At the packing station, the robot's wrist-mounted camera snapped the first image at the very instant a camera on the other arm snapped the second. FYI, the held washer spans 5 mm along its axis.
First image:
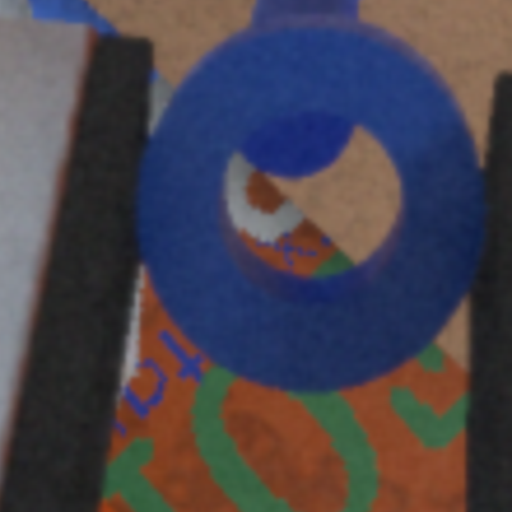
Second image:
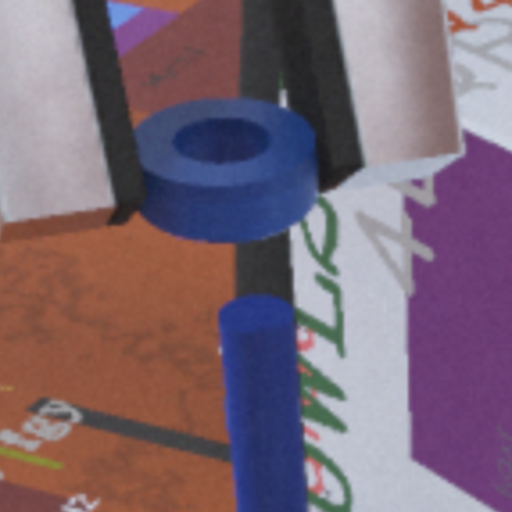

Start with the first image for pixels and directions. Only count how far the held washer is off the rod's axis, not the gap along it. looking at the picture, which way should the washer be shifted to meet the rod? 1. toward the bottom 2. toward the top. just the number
2
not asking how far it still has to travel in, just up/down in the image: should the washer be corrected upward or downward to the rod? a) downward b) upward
b
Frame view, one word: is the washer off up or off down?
down
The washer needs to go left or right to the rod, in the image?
Left
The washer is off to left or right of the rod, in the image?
Right
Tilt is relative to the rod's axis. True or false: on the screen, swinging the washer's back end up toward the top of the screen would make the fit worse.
True
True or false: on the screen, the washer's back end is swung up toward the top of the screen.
True
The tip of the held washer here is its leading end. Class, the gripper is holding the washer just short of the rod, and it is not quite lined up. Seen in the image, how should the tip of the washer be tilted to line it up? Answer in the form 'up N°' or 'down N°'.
up 2°
